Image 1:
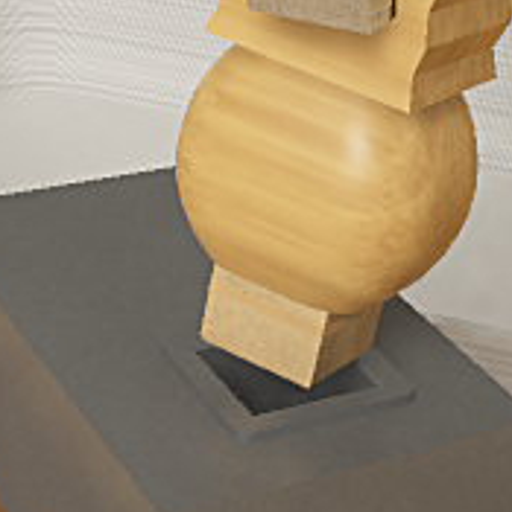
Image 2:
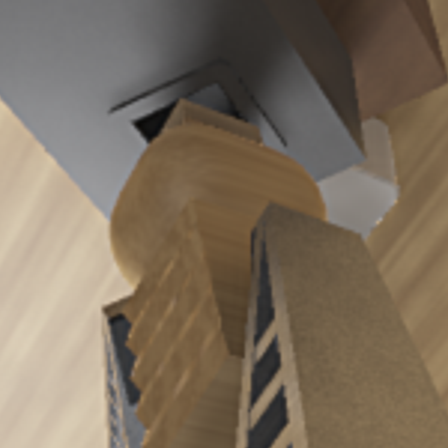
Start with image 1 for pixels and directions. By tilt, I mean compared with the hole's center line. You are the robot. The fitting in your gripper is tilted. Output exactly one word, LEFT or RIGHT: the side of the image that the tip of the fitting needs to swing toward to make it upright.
RIGHT

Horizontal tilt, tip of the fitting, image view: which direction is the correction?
Right

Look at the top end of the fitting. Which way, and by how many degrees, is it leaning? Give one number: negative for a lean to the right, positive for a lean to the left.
-9.6°

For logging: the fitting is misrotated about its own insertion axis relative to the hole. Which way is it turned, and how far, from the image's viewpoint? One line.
counterclockwise 31.6 degrees

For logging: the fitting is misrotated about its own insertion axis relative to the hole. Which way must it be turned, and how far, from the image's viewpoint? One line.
clockwise 31.6 degrees

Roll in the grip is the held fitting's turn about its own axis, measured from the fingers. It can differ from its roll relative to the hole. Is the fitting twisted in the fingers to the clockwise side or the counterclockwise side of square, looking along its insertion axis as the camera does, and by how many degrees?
the clockwise side, 3.9 degrees

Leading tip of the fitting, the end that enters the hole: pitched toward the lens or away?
Toward the lens

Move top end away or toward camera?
toward
